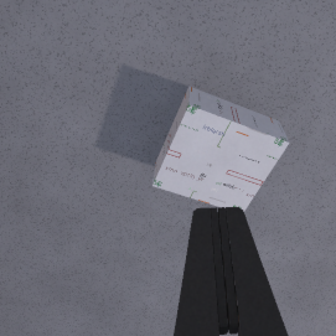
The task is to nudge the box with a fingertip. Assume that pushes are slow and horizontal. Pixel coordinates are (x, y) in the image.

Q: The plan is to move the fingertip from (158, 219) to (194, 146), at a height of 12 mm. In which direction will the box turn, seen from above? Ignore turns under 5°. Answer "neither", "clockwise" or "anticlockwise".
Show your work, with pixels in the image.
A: In the image, it goes mostly up.
The center of mass is at (216, 152).
The push's line passes left of the center of mass.
Pushing up, left of the center of mass, turns it clockwise.
Answer: clockwise
